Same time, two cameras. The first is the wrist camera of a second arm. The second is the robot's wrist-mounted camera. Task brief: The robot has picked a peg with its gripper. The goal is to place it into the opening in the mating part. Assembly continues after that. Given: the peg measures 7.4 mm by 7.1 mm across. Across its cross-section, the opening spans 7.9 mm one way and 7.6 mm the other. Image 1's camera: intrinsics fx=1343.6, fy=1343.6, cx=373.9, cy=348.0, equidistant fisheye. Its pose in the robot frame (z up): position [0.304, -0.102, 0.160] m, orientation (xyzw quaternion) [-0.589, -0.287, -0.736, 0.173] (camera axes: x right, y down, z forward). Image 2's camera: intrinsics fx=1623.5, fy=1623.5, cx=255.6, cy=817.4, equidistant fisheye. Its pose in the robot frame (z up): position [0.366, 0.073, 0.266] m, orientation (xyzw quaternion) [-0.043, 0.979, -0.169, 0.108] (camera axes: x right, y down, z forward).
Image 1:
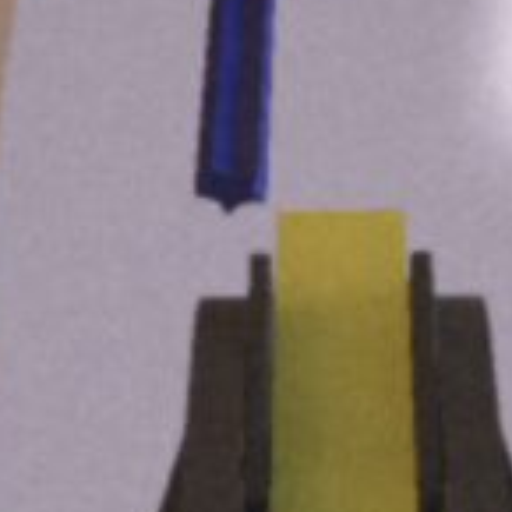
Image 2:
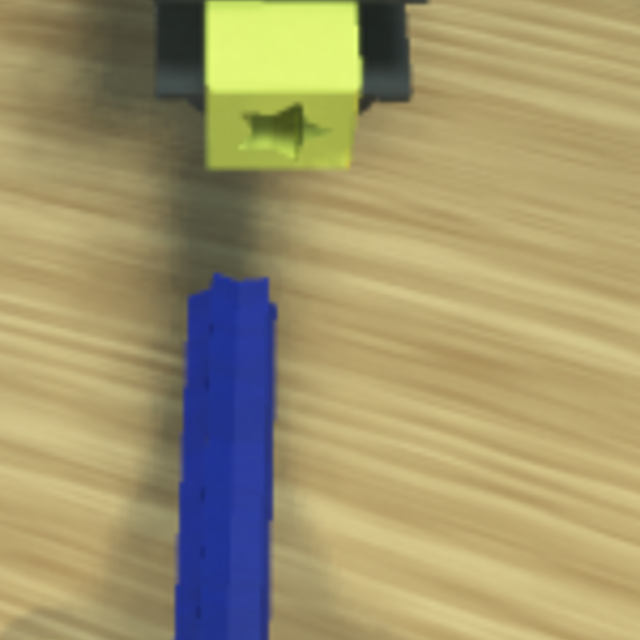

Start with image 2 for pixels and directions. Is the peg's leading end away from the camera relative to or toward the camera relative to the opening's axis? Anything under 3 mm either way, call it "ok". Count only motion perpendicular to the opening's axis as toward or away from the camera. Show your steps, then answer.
Image 2: leading end at (234, 294), opening at (281, 131)
Image 1: leading end at (231, 191), opening at (340, 243)
Let g be the gap along the axis, d the offset away from image 2's camera, and s the offset to the right in image 2
s ≈ -4.1 mm
In image 2 it looks 13.6 mm out along the axis: 0.8 g + 0.6 d + 0.01 s = 13.6
In image 1 it looks -10.8 mm across the axis (right is positive): -1.0 d + 0.04 s = -10.8
Solving: g = 9.1 mm, d = 10.6 mm
Answer: away

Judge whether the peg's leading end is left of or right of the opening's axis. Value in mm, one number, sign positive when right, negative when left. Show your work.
Leading end at (234, 294), opening at (281, 131)
Gap along the axis ≈ 9.1 mm
Pushed straight in, it lands at (233, 205)
Its miss has a component of 49.3 px left
Scale that way ≈ 12.14 px/mm
Offset = 49.3 / 12.14 = 4.1 mm
Answer: -4.1

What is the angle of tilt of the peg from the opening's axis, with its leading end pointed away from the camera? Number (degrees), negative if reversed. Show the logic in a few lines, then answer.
Leading end at (234, 294)
20 mm back along its center line: (227, 512)
If it were straight, that would be at (237, 512)
The difference has a component of 0.3 px toward the camera
At about 5.03 px/mm, that's 0.3 / 5.03 = 0.1 mm
Its tail end leans asin(0.1 / 20) = 0° that way
Answer: 0

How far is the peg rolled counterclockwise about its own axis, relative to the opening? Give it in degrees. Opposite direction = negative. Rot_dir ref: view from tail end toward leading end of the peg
-26

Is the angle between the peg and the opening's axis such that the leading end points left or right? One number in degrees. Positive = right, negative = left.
2

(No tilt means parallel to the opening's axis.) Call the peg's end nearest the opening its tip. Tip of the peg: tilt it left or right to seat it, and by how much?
Left by 2°
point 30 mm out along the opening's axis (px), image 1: (338, 14)
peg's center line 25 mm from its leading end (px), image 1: (242, 19)
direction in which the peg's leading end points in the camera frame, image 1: [0.02, 0.84, -0.54]
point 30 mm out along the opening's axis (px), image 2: (291, 465)
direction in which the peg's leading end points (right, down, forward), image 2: [0.02, -0.98, 0.22]
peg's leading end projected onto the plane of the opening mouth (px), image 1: (227, 267)

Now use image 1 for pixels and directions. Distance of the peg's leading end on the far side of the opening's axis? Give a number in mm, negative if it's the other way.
4.2

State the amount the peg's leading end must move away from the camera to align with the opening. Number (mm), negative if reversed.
-4.2
